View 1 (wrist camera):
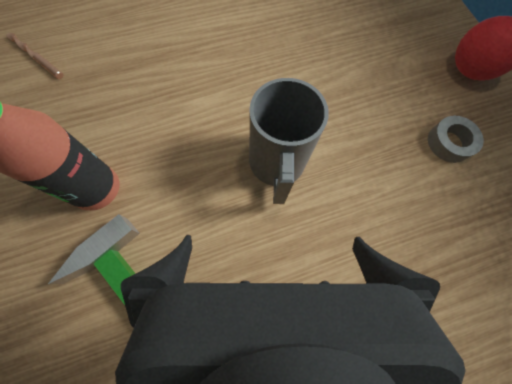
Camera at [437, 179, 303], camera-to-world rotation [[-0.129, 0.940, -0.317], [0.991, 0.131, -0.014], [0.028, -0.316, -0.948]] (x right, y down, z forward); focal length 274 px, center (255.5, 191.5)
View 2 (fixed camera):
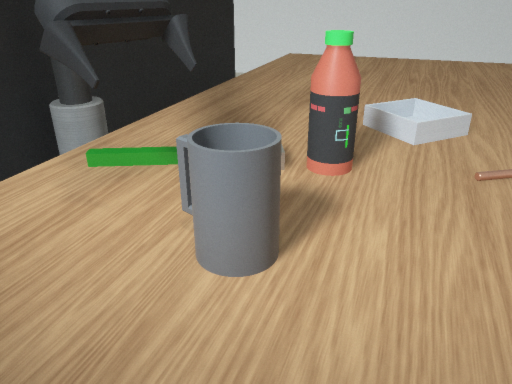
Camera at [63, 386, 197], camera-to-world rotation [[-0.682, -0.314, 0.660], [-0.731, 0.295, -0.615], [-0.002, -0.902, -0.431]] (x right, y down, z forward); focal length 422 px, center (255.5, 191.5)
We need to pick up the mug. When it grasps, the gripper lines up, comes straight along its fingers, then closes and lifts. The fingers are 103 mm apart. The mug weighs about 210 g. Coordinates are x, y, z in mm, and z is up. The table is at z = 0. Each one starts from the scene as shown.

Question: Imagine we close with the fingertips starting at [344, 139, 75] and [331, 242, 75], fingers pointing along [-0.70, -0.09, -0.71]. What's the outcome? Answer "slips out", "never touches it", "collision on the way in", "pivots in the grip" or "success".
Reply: success

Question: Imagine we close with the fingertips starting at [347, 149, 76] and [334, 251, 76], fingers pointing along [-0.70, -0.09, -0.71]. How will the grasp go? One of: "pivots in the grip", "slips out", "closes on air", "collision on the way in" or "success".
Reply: success

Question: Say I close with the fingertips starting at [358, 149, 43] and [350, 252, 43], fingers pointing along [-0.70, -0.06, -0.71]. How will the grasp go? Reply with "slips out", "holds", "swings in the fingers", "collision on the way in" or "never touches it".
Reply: holds
